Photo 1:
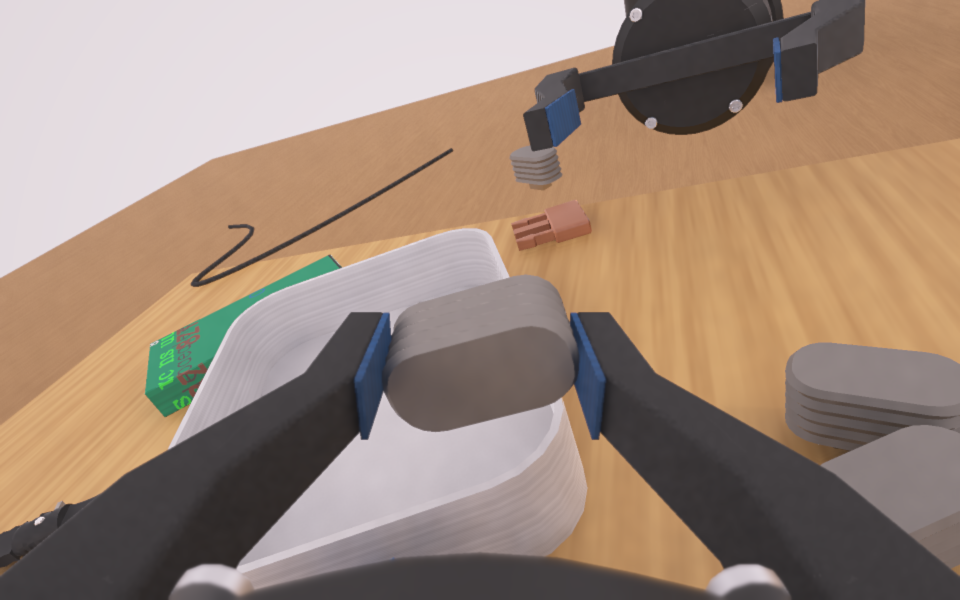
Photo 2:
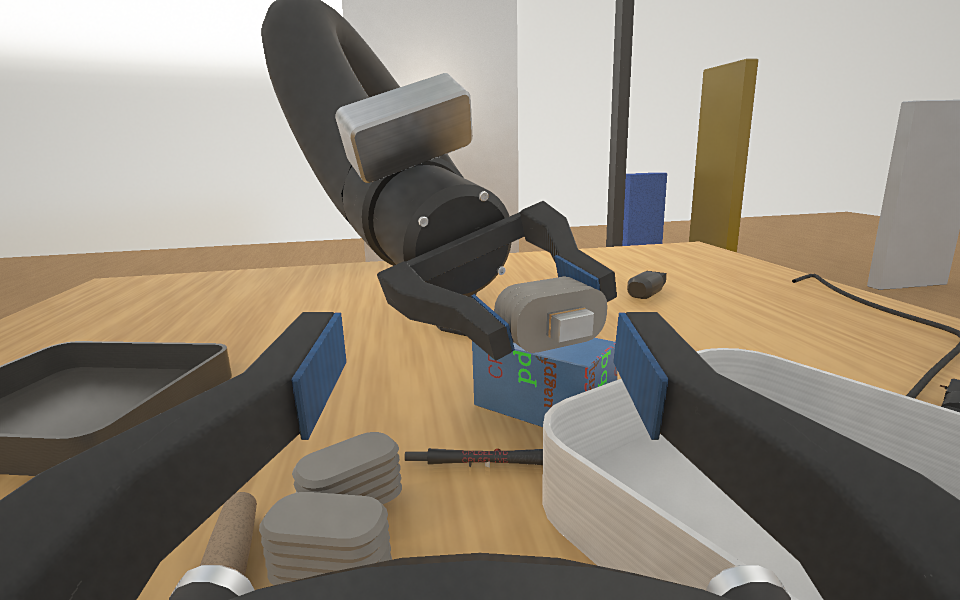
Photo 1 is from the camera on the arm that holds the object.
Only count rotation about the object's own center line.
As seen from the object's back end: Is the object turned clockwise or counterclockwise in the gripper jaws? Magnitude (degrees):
17 deg counterclockwise
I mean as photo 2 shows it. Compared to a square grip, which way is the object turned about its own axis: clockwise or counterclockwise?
clockwise
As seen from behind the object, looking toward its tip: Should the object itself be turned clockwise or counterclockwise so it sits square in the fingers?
clockwise
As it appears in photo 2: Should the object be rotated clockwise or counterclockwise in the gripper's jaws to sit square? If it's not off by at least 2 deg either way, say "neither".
counterclockwise
